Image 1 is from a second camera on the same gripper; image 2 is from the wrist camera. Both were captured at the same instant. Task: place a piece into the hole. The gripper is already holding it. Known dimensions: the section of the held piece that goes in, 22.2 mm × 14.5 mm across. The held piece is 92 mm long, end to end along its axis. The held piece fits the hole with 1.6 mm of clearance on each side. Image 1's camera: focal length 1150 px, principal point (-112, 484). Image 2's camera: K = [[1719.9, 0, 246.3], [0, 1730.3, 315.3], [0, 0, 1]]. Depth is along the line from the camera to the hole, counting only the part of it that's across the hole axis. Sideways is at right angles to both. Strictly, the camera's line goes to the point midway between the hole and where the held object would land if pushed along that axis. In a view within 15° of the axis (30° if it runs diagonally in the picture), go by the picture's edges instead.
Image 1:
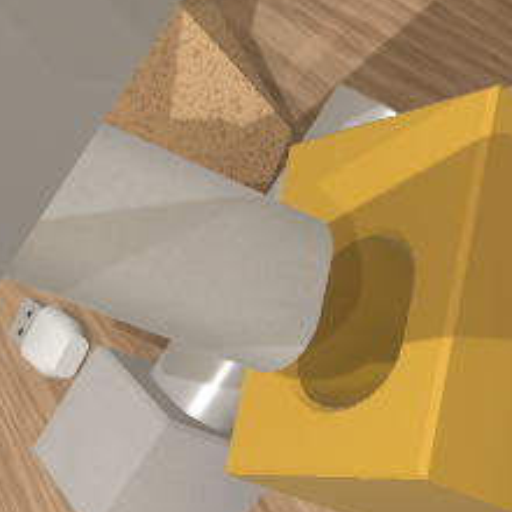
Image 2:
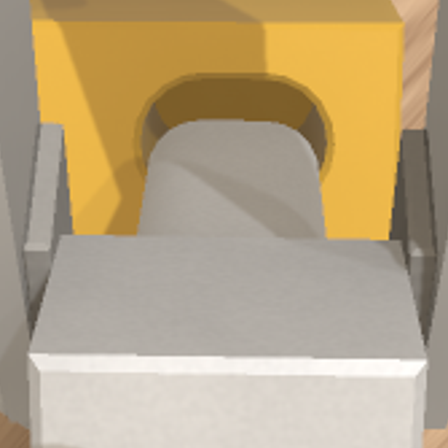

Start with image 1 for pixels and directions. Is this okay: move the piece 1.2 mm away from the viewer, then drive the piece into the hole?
No. That move goes the wrong way. Tilt the piece's tail end 4° toward the viewer, pivoting on its tip. Move the piece 1.2 mm toward the viewer. Then guide it straight in.
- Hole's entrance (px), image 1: (348, 319)
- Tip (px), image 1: (288, 295)
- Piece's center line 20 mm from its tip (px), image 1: (173, 248)
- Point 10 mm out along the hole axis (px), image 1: (300, 297)
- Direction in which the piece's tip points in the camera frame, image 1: [0.89, 0.24, 0.39]
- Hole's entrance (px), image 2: (233, 144)
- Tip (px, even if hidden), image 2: (233, 173)
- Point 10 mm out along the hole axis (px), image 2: (233, 162)
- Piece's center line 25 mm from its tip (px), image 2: (231, 242)
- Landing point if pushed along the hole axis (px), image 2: (233, 154)
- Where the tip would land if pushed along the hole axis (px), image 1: (341, 319)
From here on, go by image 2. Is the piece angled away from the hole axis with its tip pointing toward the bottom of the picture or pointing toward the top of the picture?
Up
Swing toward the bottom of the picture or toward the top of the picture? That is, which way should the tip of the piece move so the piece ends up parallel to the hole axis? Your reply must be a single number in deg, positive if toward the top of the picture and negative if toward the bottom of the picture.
-5
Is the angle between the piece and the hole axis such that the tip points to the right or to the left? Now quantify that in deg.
0°
